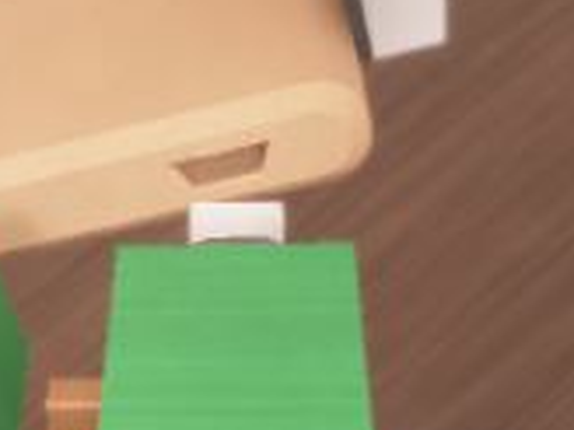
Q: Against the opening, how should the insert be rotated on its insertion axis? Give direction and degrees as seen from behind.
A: Anticlockwise 13°

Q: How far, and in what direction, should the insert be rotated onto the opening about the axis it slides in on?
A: 13 degrees counterclockwise

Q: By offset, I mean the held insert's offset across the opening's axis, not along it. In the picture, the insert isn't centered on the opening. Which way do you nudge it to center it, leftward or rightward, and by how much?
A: Leftward, 1 mm

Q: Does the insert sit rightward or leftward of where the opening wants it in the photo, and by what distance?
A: Rightward, 1 mm

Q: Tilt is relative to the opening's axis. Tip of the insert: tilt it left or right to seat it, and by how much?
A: Left by 2°

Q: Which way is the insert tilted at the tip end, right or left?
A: Right

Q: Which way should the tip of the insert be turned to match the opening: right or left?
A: Left

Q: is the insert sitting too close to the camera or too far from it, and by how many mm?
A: too close to the camera, 2 mm
